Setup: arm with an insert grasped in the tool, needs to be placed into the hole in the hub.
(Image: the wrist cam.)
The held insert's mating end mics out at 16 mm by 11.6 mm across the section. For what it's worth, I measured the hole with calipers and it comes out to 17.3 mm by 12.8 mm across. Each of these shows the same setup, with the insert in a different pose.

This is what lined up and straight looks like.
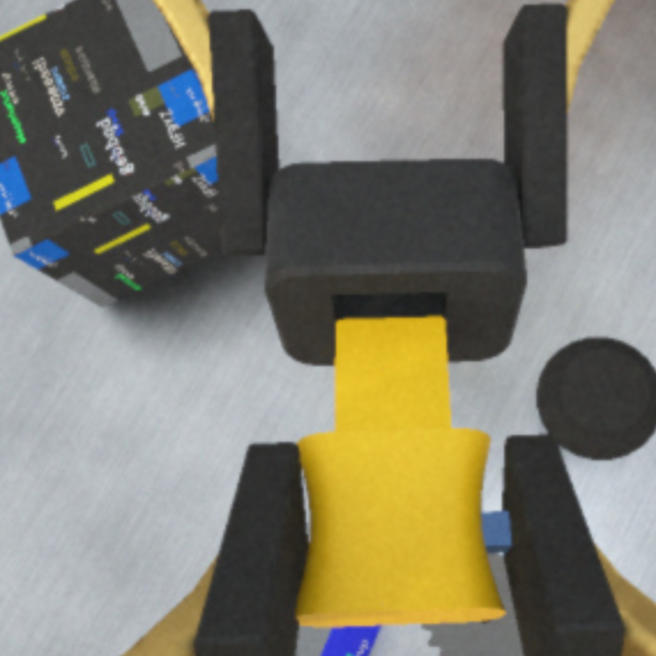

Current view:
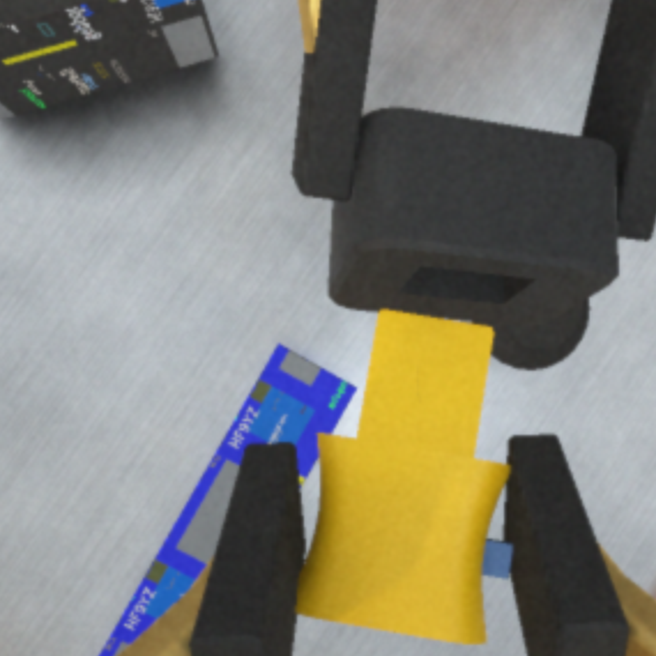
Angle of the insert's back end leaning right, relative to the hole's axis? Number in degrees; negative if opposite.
-8.3
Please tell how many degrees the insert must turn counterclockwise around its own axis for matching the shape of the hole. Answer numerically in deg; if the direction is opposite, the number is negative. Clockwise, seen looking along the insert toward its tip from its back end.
-14.3
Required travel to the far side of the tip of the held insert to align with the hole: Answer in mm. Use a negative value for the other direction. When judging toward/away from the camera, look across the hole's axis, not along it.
1
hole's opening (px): (465,286)
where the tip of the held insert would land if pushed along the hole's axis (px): (436,283)

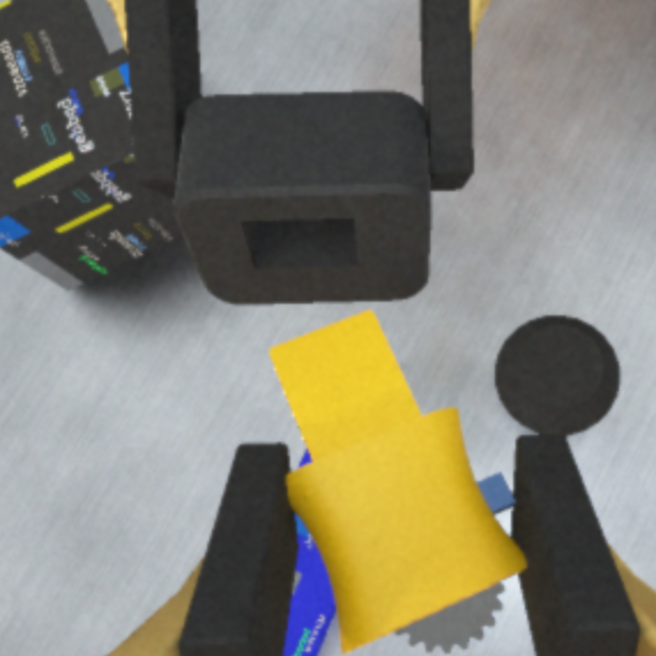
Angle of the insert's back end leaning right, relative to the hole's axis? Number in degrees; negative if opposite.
22.4
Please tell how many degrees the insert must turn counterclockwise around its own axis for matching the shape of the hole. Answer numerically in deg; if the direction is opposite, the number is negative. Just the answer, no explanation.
0.0
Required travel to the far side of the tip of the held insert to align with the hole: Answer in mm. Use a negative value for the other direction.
0
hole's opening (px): (302,244)
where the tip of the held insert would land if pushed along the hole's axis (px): (324,246)

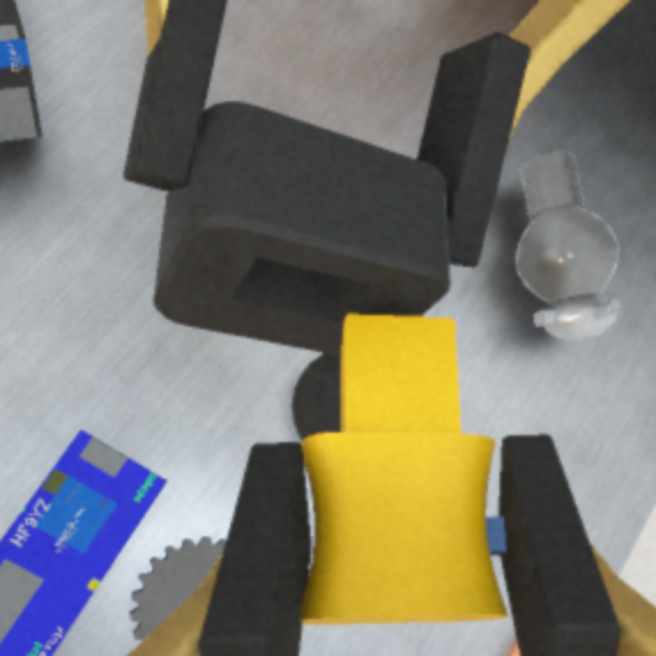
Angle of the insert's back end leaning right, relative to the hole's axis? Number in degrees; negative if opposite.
0.4
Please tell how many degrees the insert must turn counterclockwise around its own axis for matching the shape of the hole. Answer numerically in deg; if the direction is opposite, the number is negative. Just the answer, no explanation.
-20.4
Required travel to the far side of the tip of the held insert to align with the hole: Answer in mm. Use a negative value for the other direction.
-5
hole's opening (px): (300,292)
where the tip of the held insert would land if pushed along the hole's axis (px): (395,310)

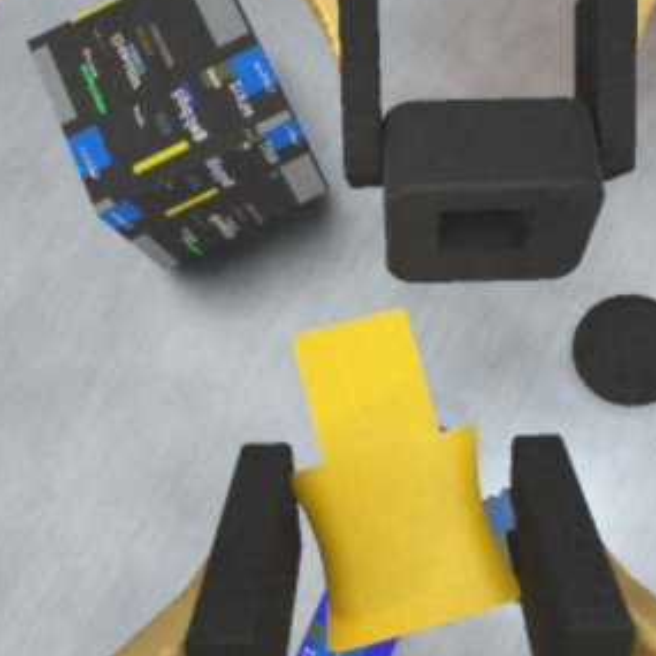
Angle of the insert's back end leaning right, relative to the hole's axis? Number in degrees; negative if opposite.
12.6
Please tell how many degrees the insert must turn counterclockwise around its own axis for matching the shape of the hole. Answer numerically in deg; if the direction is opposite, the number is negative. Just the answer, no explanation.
0.0
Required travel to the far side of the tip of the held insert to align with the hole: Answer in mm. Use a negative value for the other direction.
20
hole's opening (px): (485,230)
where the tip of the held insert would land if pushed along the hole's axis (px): (348,165)

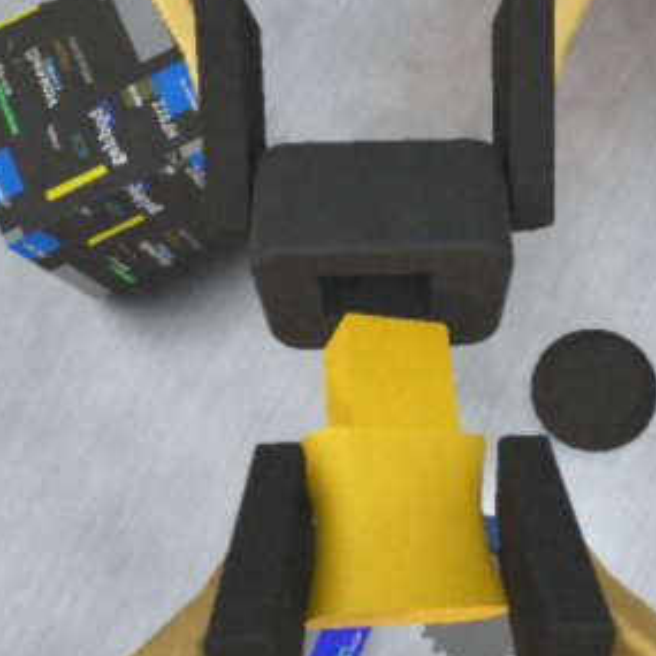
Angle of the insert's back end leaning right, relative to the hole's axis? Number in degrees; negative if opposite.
3.4
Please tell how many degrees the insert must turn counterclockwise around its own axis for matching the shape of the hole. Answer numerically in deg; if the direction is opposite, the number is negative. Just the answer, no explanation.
21.3
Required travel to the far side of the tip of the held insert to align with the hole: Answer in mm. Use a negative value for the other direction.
-2
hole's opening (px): (377,296)
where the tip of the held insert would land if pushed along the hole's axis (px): (382,302)

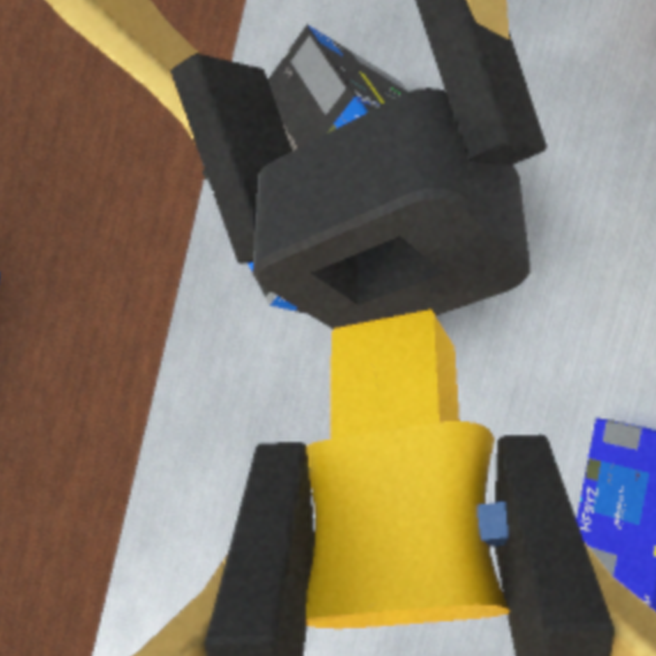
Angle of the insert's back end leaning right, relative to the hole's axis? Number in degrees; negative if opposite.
0.0
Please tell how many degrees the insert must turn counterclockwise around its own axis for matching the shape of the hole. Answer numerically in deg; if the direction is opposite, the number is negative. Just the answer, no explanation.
14.6
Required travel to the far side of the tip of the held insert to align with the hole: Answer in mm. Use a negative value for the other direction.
0
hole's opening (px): (377,273)
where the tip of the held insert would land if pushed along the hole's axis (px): (392,272)
